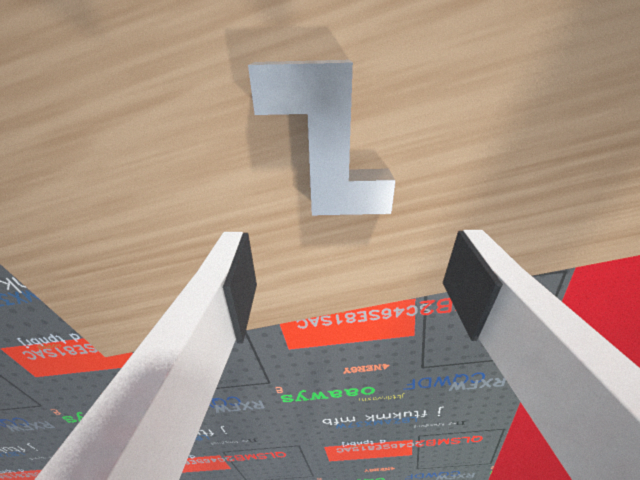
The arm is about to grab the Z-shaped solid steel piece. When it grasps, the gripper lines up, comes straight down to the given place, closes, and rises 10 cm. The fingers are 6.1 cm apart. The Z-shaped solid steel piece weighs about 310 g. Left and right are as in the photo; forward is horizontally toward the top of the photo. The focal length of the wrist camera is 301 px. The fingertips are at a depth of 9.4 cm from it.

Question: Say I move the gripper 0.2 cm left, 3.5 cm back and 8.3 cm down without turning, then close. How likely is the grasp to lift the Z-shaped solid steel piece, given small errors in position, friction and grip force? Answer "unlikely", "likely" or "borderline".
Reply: borderline

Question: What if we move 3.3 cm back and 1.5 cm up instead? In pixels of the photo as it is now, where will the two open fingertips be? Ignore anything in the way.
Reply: (257, 365) and (441, 363)

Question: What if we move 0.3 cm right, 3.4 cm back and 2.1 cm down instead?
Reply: (278, 290) and (419, 289)

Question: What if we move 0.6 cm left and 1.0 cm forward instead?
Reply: (227, 232) and (435, 230)
